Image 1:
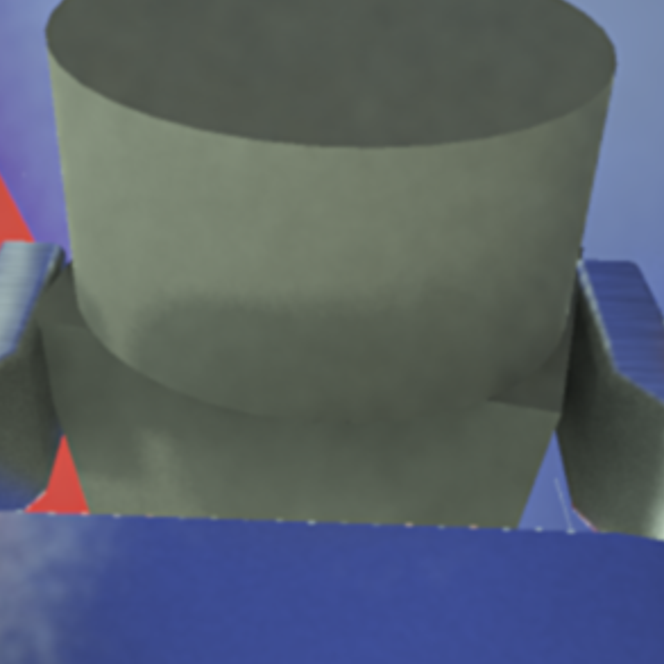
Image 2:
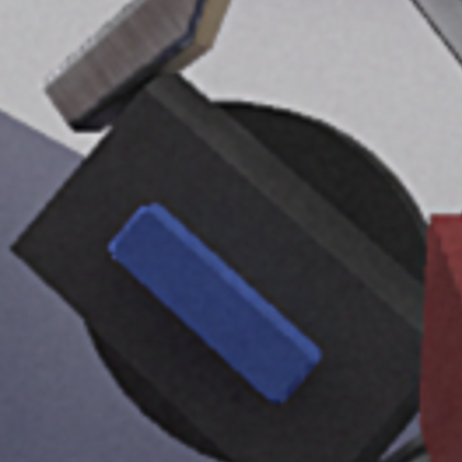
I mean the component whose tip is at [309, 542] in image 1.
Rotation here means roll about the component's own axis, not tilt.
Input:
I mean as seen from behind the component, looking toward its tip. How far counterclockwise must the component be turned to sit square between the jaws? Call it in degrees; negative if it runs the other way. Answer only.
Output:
13
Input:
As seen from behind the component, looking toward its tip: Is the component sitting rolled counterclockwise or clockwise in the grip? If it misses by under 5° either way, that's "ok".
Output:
clockwise
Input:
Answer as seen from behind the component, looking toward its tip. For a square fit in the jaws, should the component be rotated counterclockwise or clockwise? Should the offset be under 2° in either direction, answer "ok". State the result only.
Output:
counterclockwise
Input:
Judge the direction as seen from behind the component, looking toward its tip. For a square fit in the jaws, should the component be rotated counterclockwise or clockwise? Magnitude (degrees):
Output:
13° counterclockwise
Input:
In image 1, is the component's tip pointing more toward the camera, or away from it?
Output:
away
